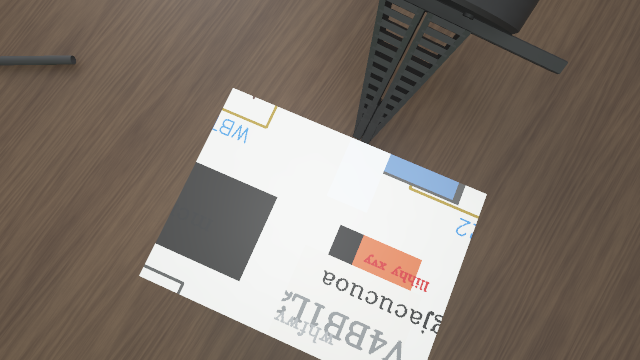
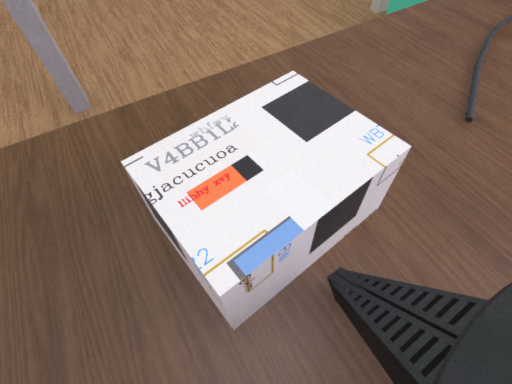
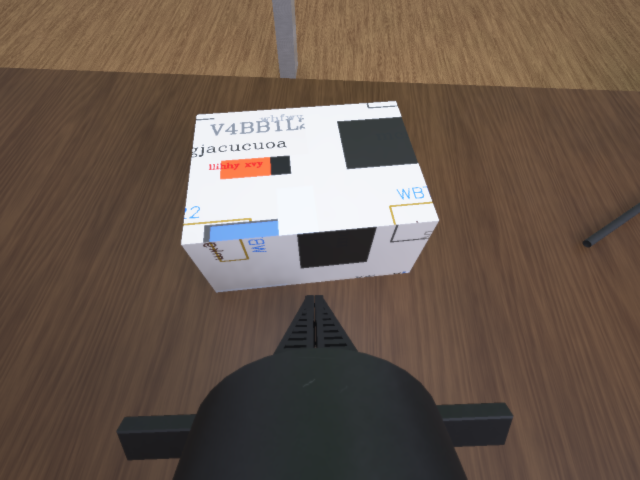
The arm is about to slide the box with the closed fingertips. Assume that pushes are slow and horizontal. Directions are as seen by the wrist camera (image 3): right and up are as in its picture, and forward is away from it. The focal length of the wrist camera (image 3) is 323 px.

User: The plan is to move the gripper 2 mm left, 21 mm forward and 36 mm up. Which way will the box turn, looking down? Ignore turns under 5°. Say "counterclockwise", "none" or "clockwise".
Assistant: none

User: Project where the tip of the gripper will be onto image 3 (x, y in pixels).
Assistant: (311, 240)

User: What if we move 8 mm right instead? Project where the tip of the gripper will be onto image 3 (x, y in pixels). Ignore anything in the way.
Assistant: (329, 308)
